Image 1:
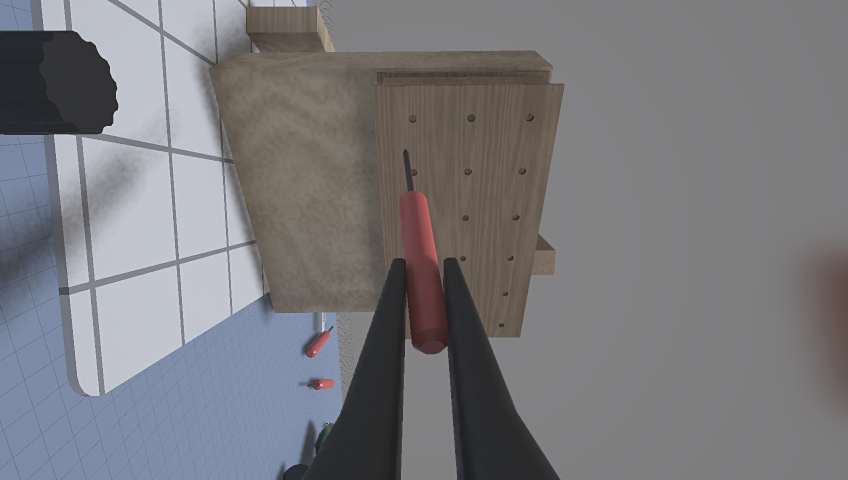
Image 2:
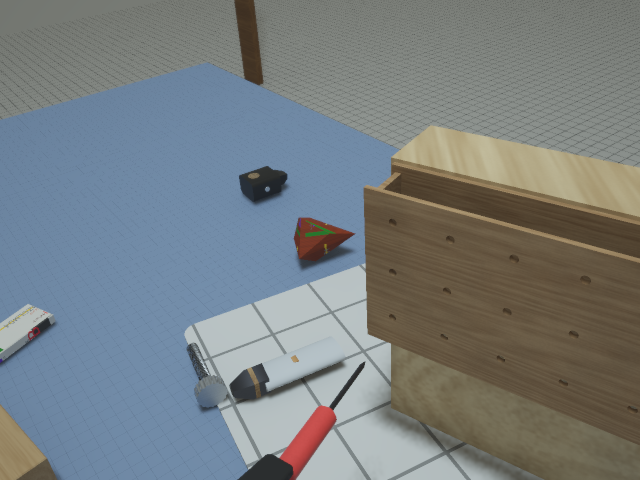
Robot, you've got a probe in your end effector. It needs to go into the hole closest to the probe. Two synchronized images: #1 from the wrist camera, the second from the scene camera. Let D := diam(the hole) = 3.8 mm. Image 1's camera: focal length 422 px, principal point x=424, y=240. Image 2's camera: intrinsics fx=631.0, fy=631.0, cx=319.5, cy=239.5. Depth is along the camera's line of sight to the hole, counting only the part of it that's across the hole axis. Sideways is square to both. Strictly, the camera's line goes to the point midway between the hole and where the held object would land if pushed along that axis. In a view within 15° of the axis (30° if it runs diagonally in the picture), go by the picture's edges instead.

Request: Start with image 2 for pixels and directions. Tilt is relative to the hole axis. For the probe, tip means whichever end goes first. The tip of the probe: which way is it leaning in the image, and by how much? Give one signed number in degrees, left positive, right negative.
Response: 3°
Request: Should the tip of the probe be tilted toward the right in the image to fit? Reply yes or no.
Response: yes
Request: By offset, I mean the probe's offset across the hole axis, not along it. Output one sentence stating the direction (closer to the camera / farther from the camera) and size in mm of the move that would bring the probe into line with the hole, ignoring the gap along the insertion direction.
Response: Move it 1.2 mm closer to the camera.
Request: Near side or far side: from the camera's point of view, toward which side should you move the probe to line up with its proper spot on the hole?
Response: Near side
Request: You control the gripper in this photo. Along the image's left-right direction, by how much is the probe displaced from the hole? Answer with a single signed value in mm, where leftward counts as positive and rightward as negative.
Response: -3.6 mm
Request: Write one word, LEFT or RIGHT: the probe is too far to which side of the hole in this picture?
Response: RIGHT
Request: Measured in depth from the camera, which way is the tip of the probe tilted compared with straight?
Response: Away from the camera
